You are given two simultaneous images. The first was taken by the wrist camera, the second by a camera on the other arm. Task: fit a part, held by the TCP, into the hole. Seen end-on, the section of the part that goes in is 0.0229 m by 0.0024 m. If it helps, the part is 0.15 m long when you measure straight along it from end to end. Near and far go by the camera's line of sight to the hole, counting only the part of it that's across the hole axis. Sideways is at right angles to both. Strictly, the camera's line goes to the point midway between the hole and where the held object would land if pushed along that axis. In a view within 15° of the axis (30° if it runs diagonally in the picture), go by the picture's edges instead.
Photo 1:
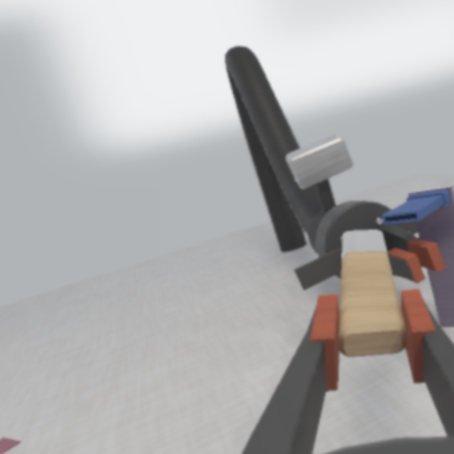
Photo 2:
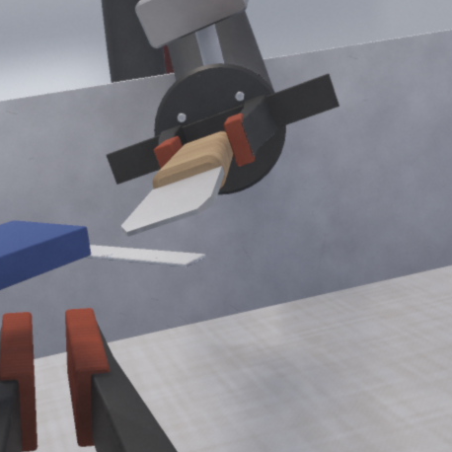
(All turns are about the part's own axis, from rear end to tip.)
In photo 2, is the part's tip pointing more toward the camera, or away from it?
toward
